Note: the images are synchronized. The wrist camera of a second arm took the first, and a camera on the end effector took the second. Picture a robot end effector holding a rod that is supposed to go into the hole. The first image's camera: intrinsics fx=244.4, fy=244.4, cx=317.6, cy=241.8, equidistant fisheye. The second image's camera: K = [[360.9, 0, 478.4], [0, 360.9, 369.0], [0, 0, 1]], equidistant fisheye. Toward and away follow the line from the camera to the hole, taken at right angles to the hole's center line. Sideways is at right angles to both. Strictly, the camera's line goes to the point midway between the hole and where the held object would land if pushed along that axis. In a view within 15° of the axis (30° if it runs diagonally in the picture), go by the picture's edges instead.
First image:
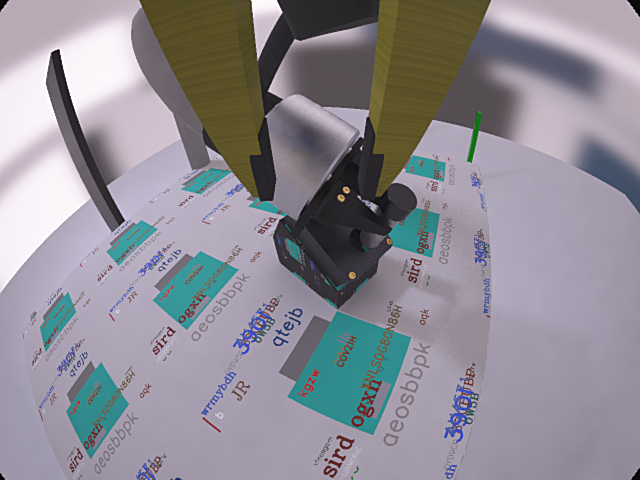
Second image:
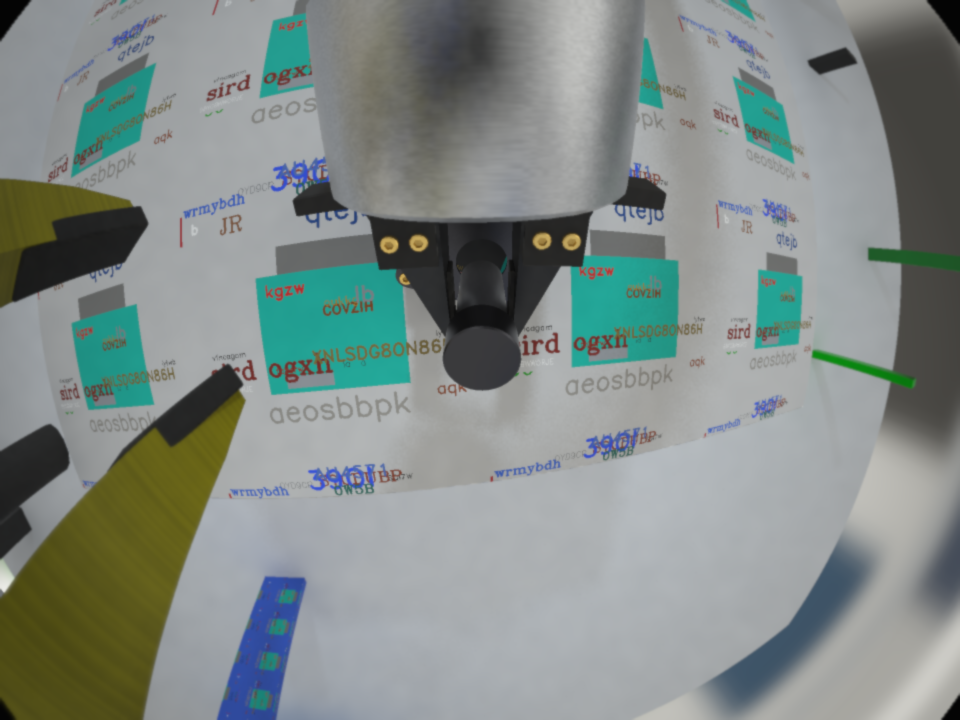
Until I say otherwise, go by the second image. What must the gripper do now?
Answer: Swing the rod's back end 9° away from the camera, pivoting on its tip. Shift the rod 4.1 mm toward the camera. Then slide it straight in.
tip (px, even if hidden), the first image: (369, 238)
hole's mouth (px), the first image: (361, 239)
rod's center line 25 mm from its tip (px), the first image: (380, 224)
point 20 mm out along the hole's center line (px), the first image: (372, 230)
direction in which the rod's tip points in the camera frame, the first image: [-0.18, 0.44, 0.88]
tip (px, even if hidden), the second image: (481, 278)
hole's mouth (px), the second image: (481, 262)
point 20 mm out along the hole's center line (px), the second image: (482, 284)
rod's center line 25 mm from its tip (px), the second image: (481, 303)
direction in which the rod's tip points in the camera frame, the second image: [0.00, -0.60, 0.80]
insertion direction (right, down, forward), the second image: [0.00, -0.71, 0.70]
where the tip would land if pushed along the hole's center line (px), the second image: (481, 269)
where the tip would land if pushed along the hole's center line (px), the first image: (364, 242)
